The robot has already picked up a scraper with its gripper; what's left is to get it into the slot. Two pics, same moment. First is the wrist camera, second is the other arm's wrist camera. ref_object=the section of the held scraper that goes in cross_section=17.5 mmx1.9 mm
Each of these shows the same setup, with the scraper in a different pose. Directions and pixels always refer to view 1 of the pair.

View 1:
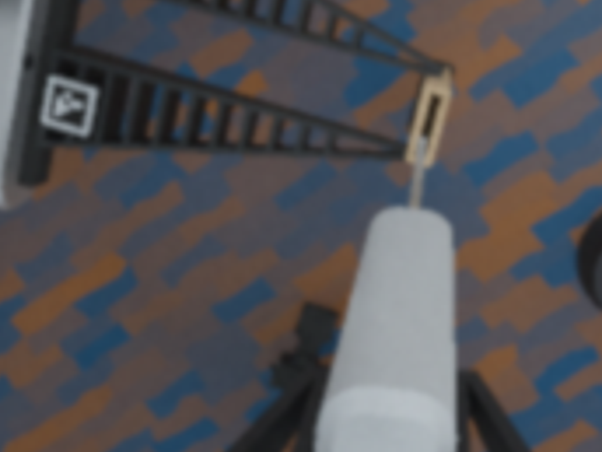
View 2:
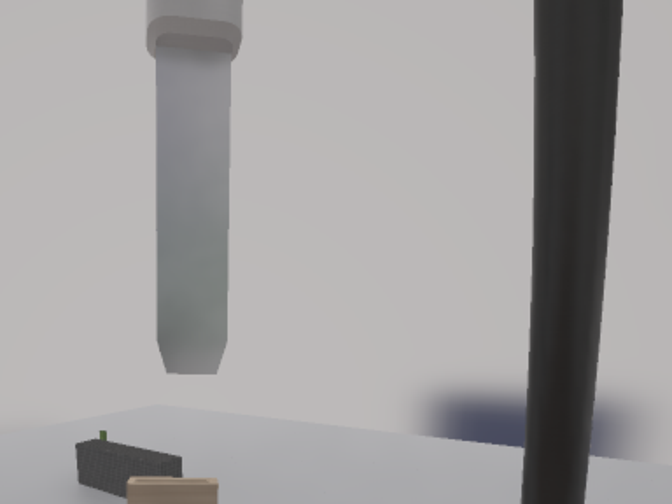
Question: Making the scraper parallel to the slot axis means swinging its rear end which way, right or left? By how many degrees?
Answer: 0.0°
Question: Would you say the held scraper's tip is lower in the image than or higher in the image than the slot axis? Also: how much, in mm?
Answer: 4.3 mm lower
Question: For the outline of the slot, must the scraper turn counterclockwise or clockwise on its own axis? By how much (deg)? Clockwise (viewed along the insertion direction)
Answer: 7.7° clockwise
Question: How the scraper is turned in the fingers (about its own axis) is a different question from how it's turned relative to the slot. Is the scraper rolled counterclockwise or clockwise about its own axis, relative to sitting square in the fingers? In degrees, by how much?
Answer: 5.9° clockwise
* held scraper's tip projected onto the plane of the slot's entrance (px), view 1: (422, 140)

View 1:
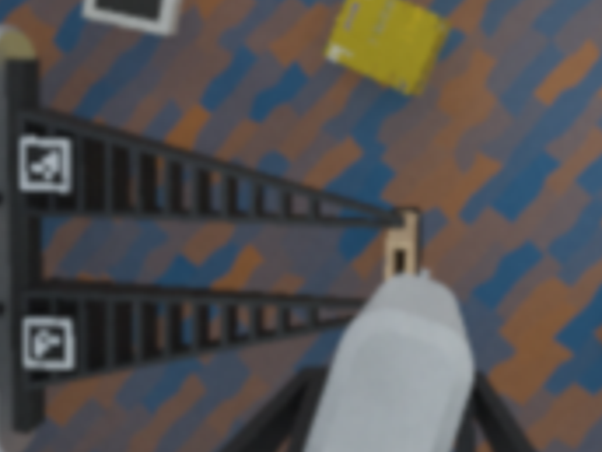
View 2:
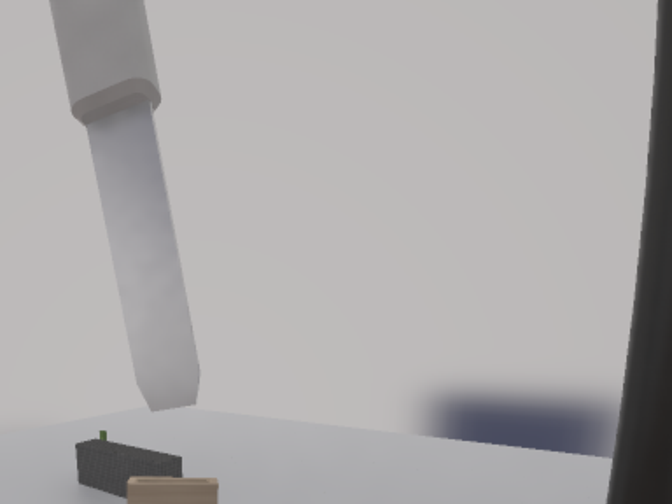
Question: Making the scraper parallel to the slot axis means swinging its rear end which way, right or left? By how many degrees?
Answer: 0.5° left
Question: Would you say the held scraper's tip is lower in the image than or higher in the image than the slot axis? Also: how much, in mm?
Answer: 0.1 mm lower
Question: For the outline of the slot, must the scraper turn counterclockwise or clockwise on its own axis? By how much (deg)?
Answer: 16.9° counterclockwise
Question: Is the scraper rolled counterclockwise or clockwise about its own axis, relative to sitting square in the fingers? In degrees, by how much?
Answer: 16.8° clockwise
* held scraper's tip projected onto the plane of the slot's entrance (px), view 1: (417, 282)

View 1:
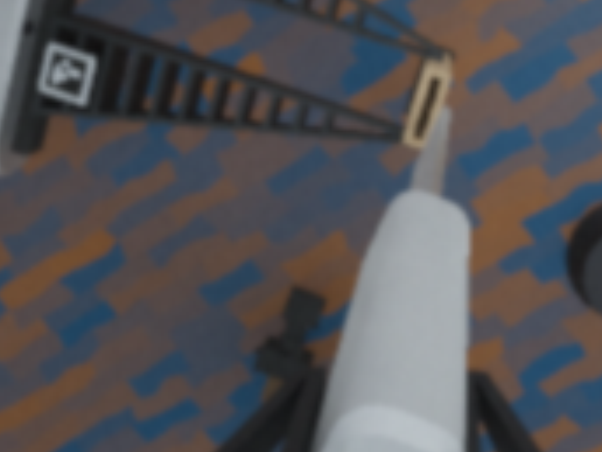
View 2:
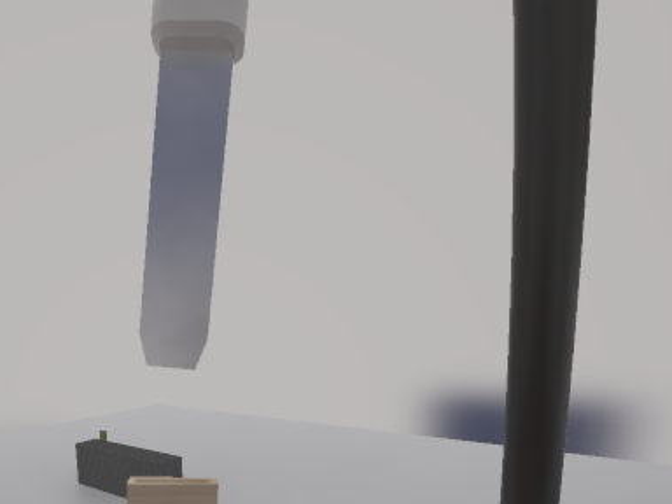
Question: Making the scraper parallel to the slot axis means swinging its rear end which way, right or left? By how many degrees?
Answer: 1.8° right
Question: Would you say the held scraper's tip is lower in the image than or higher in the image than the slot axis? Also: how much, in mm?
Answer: 0.0 mm
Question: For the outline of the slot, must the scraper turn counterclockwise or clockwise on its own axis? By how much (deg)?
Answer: 6.5° counterclockwise
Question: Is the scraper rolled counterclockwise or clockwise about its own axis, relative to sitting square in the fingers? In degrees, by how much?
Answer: 22.6° clockwise
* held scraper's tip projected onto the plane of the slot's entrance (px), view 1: (435, 109)

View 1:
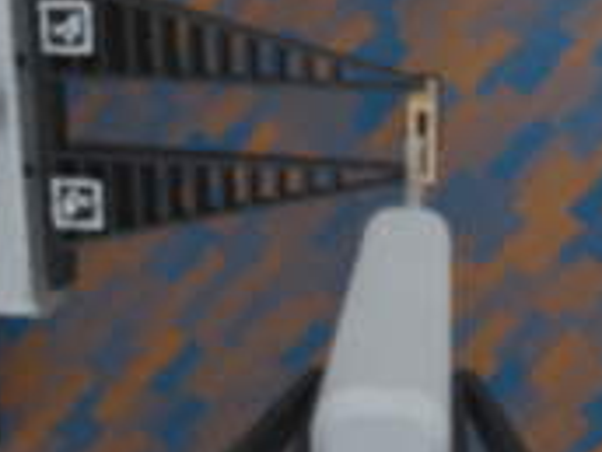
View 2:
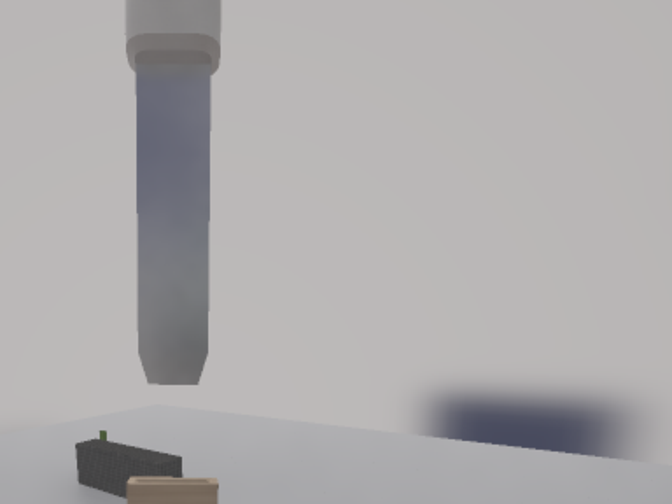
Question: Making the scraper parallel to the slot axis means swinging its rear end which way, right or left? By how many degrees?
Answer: 0.0°
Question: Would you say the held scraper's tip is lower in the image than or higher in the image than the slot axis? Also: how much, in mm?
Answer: 0.0 mm
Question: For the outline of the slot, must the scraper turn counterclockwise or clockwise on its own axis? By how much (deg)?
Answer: 0.0°
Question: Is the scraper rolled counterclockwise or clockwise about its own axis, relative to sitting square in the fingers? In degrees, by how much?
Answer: 0.0°
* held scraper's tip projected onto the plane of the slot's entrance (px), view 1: (421, 142)

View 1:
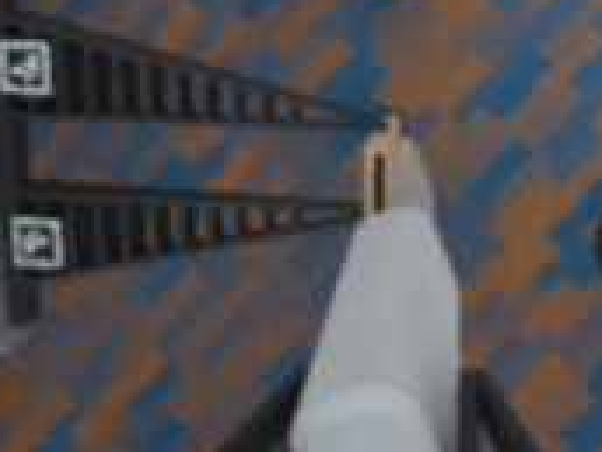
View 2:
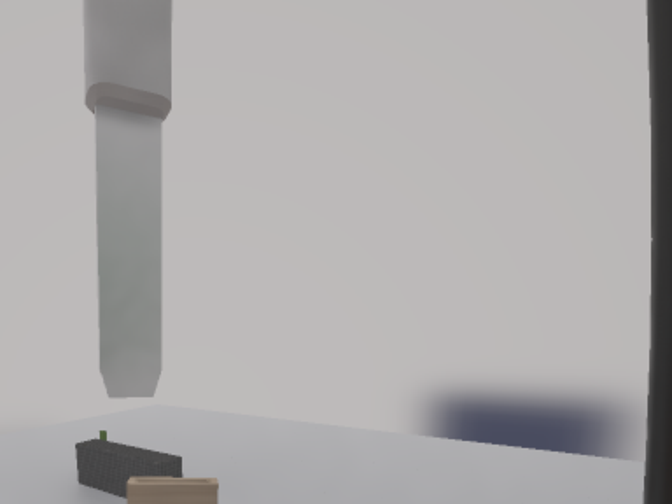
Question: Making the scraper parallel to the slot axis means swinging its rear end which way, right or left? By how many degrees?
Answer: 0.0°
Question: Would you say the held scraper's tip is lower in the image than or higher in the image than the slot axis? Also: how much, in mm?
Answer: 11.9 mm higher
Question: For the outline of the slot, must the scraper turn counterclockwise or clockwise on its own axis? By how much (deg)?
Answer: 21.6° clockwise
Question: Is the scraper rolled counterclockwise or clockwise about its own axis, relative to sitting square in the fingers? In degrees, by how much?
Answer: 21.6° counterclockwise
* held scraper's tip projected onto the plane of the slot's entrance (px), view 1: (422, 145)
